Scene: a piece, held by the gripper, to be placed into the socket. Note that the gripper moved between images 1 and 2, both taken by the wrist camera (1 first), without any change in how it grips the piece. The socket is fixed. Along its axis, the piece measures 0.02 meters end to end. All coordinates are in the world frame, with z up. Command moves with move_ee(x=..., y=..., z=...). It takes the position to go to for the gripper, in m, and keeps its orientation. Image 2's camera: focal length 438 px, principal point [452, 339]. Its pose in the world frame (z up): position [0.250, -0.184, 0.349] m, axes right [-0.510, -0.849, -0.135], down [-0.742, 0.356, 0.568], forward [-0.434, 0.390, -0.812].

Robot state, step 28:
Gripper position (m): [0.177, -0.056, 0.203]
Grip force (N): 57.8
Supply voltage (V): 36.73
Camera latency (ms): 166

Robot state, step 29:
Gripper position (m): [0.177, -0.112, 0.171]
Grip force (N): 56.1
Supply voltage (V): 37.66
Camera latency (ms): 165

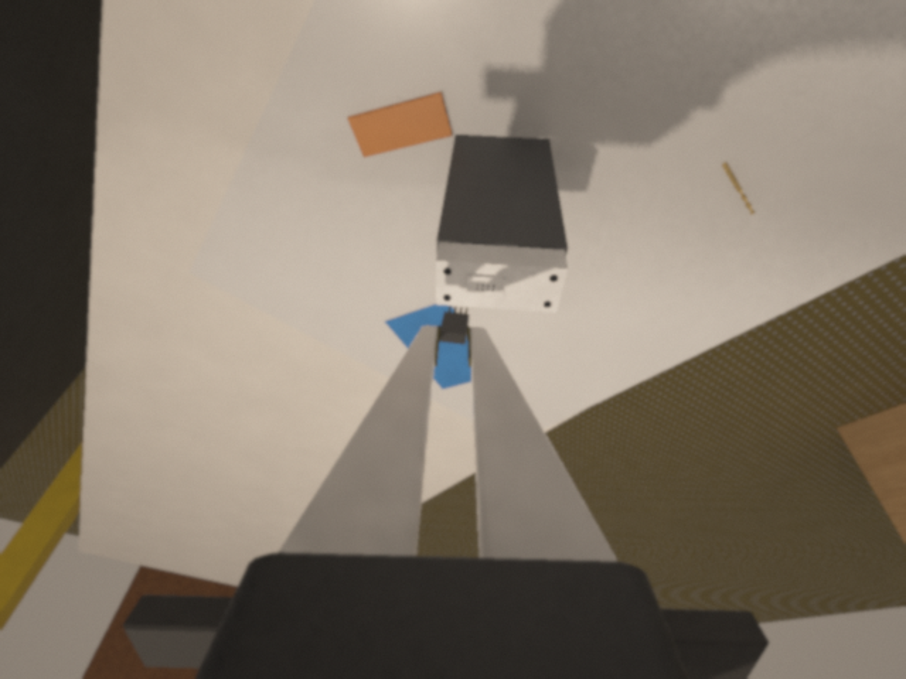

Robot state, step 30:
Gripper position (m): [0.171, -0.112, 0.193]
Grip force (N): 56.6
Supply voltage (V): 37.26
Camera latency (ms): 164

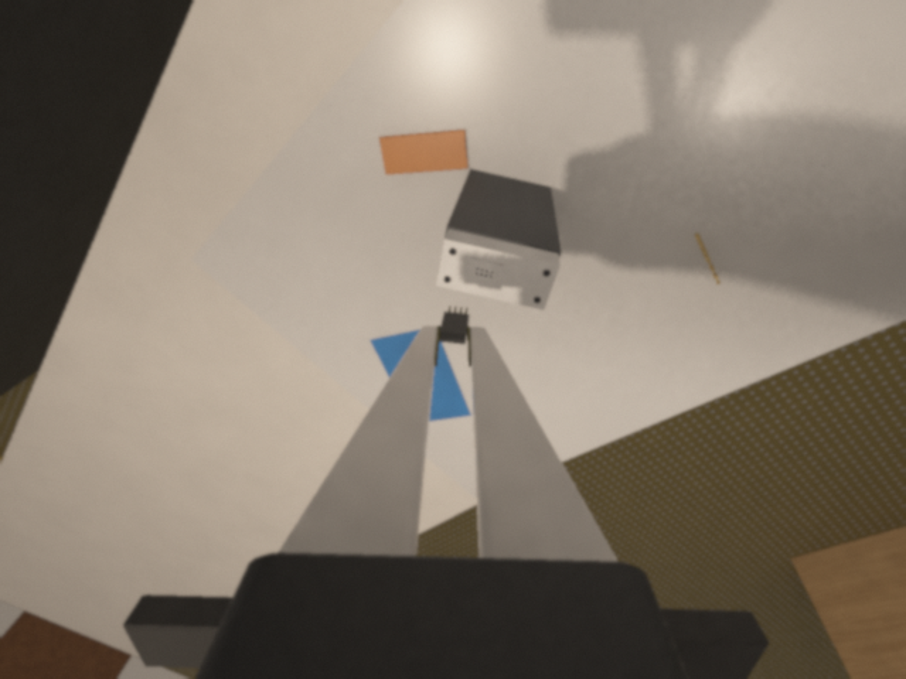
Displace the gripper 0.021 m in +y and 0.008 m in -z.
move_ee(x=0.171, y=-0.091, z=0.185)
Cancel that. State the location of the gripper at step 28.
[0.177, -0.056, 0.203]
